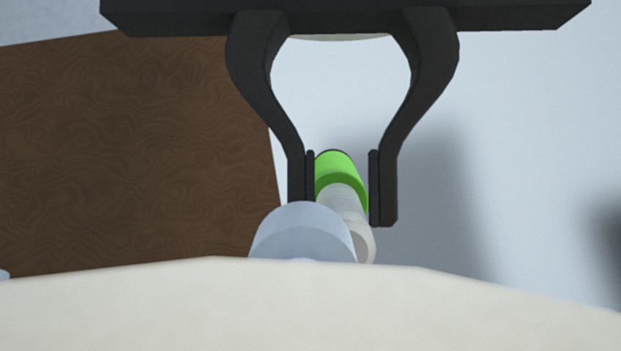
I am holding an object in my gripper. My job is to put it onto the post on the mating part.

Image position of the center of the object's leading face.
(303, 248)

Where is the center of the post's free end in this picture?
(344, 252)

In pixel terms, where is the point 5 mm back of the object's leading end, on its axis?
(302, 256)

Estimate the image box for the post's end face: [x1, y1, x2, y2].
[321, 229, 368, 274]

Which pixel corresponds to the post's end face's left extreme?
(321, 252)

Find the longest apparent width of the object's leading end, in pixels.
98 px

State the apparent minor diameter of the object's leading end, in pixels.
93 px

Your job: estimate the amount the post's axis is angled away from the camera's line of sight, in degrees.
18 degrees

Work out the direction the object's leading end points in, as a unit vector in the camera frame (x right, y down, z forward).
[0.00, -0.20, 0.98]

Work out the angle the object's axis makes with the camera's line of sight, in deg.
20 degrees

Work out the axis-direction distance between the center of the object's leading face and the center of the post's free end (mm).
3.7 mm

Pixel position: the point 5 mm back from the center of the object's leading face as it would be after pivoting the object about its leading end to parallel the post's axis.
(302, 255)

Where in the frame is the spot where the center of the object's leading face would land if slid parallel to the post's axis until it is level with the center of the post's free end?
(303, 243)

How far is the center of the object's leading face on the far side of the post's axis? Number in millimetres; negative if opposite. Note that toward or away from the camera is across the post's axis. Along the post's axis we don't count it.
-2.3
